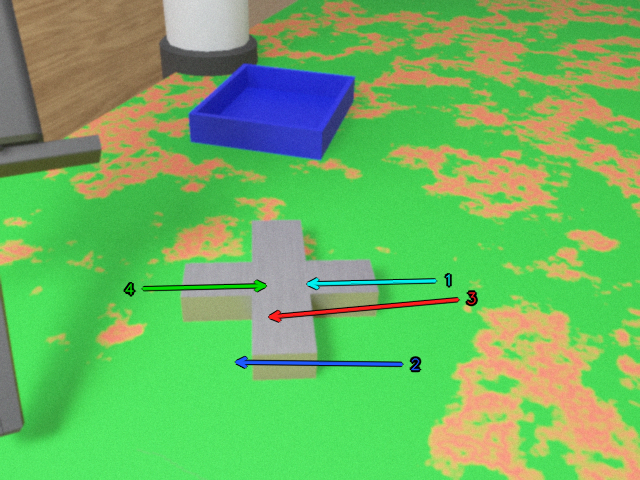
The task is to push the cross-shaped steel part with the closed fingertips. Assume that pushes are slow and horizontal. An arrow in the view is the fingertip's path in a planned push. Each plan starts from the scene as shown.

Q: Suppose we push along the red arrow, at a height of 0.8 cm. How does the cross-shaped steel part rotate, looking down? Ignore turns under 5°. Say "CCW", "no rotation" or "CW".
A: CW

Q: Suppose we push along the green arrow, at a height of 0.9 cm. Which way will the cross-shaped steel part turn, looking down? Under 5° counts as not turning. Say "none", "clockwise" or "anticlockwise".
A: none
